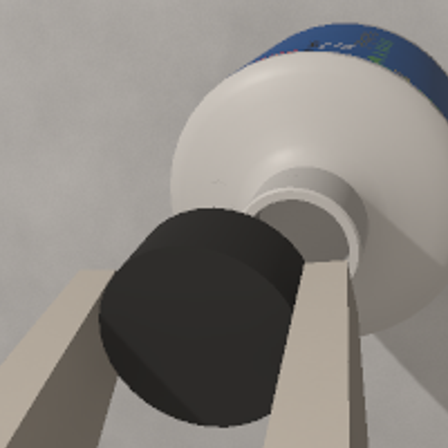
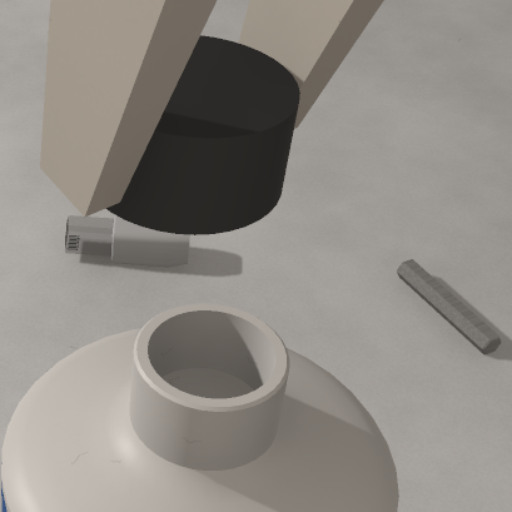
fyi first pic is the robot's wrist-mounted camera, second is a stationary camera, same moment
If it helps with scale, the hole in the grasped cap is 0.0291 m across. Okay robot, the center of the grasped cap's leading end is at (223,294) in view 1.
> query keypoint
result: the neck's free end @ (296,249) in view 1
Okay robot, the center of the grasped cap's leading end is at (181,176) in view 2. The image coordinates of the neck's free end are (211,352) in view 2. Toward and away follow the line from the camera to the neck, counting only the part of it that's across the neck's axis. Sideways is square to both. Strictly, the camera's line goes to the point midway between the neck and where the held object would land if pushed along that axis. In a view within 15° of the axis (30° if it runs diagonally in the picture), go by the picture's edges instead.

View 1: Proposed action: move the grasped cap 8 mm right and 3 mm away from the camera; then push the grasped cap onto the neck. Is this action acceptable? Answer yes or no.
Yes. It's already straight, so go ahead.
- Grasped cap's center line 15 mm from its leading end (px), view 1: (201,335)
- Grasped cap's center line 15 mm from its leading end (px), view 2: (191,94)
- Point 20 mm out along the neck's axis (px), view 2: (222,266)
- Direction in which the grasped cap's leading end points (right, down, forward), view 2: [-0.05, 0.79, 0.61]
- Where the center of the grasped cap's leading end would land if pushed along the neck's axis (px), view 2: (165,342)
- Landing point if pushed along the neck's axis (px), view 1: (269,220)
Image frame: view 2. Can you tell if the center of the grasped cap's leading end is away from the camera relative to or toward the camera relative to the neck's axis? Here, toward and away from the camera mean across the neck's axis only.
Away
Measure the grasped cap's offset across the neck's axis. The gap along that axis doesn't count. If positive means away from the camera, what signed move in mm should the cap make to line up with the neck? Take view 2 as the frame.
-1 mm
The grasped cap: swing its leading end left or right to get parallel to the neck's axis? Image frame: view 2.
Right
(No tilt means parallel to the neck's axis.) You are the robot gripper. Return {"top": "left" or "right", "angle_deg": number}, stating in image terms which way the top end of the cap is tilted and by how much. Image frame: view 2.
{"top": "right", "angle_deg": 2}
